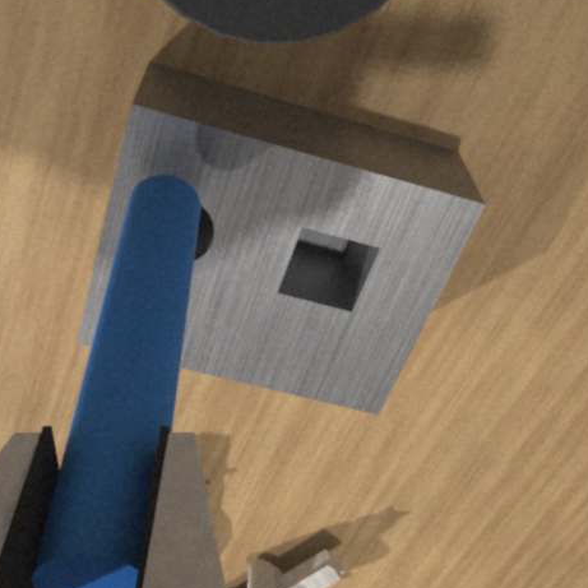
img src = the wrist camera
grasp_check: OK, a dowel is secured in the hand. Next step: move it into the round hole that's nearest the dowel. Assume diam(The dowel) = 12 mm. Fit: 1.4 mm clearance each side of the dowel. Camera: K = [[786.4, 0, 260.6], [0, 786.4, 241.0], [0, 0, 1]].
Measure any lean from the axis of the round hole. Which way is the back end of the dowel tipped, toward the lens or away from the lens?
Away from the lens
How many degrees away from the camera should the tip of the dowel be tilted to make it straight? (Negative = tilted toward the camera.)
7°
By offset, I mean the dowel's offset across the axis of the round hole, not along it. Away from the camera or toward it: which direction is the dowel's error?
Toward the camera.
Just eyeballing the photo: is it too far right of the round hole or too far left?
It's too far left.
